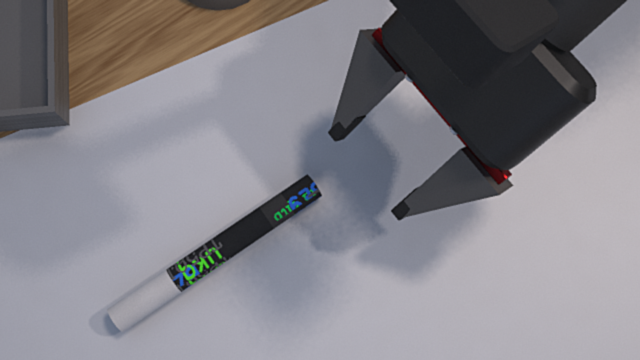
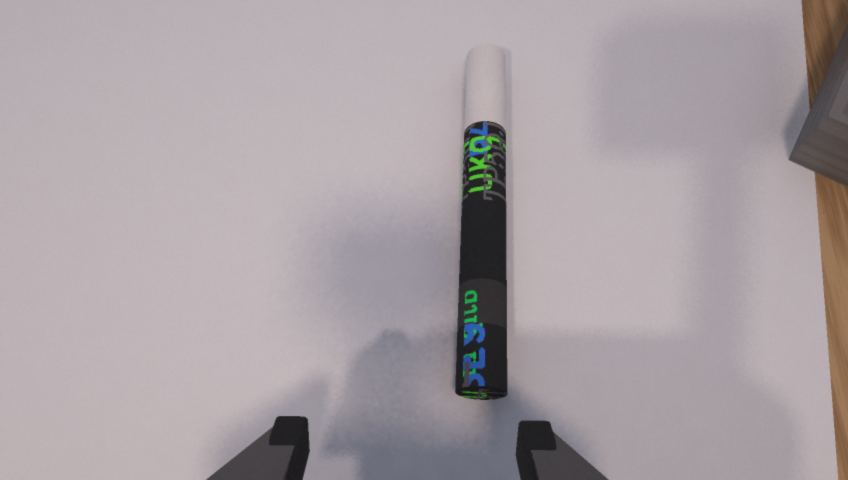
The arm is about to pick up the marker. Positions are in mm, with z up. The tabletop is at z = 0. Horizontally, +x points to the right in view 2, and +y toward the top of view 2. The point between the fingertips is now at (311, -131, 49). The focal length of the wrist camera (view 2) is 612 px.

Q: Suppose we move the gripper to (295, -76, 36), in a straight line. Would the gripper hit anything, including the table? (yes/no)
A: no

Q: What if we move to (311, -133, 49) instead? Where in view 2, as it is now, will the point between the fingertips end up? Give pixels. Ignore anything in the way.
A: (413, 444)

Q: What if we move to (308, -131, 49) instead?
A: (401, 436)
